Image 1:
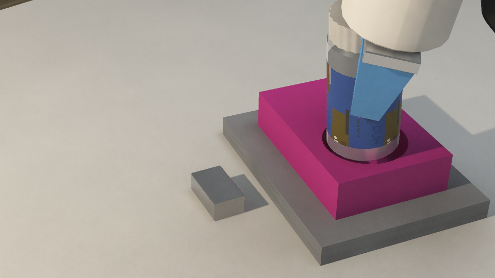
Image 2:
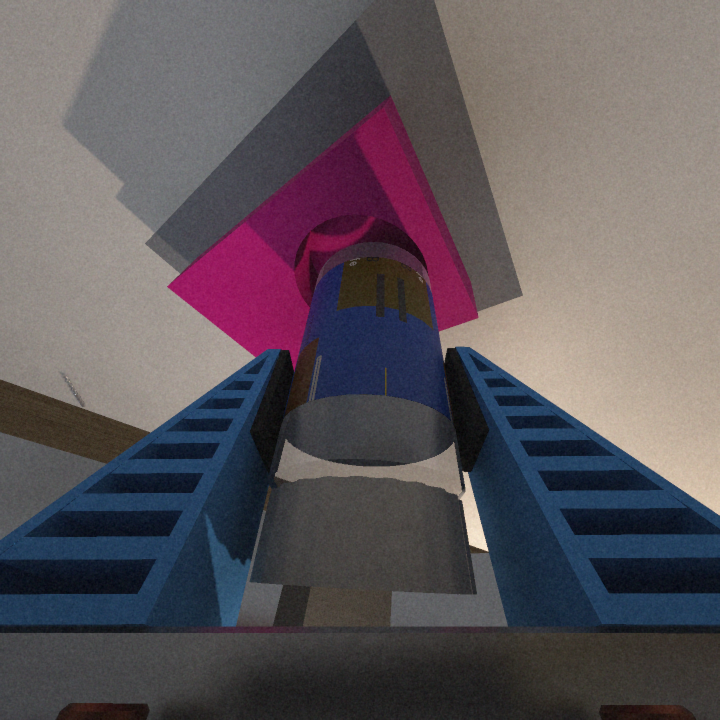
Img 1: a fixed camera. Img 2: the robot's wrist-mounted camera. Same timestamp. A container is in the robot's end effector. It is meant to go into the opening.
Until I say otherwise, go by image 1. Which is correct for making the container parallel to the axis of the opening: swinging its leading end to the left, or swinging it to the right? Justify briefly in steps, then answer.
Leading end at (362, 141)
10 mm back along its center line: (363, 125)
If it were straight, that would be at (364, 124)
The difference has a component of 1.0 px to the left
At about 2.02 px/mm, that's 1.0 / 2.02 = 0.5 mm
Its rear end leans asin(0.5 / 10) = 3° that way, so its leading end points to the right
Final answer: Left

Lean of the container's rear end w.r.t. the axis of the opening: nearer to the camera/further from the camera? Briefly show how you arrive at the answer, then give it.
If it were straight, the container would be seen about 57° from end-on
It's seen about 52° from end-on
Its rear end leans 57 - 52 = 5° nearer to the camera, so its leading end points further from the camera
Final answer: Nearer

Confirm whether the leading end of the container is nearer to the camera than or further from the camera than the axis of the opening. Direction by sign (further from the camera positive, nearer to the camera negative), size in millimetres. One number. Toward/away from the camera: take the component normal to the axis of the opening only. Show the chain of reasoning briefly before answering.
Image 1: leading end at (362, 141), opening at (365, 139)
Image 2: leading end at (373, 291), opening at (360, 284)
Let g be the gap along the axis, d the offset away from image 1's camera, and s the offset to the right in image 1
s ≈ -1.1 mm
In image 1 it looks -1.0 mm out along the axis: 0.84 g + 0.54 d = -1.0
In image 2 it looks 4.7 mm across the axis (right is positive): -0.97 d - 0.23 s = 4.7
Solving: g = 1.8 mm, d = -4.6 mm
Final answer: -4.6

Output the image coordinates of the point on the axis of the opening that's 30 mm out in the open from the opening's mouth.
(370, 88)

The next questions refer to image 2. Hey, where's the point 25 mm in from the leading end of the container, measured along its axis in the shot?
(370, 349)

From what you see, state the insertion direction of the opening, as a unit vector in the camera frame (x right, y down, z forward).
[0.13, -0.74, 0.67]

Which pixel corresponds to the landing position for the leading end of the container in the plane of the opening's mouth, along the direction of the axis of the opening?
(373, 288)

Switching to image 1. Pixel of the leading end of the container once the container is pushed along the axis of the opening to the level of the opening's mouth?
(362, 144)

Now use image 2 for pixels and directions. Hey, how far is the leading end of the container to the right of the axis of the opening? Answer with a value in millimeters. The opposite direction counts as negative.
4.7

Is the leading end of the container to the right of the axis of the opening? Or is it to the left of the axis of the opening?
Right

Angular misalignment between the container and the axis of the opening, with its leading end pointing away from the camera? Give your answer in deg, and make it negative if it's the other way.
-2

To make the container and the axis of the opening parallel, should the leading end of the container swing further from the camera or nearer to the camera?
Further
